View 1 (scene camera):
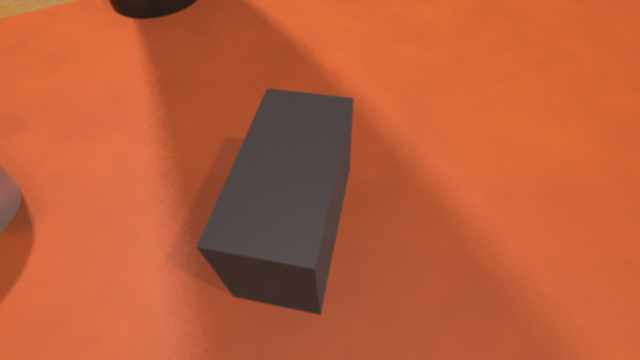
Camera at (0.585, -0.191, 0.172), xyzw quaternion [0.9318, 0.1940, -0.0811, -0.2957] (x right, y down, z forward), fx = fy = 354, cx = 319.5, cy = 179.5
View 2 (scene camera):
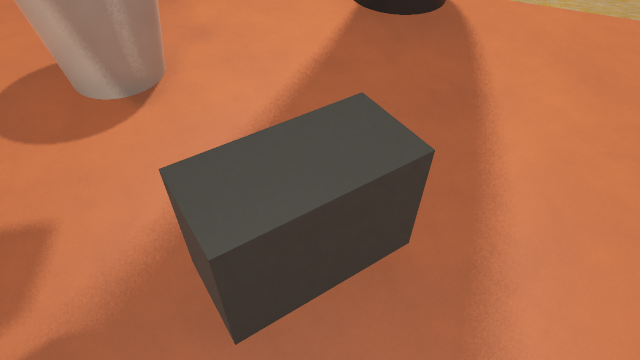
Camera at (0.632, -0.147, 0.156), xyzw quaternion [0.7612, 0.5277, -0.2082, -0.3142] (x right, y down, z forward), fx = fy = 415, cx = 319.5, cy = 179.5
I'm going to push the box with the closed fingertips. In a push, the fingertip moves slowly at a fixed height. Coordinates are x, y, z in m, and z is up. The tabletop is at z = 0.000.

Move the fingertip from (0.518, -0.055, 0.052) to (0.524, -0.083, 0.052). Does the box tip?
No
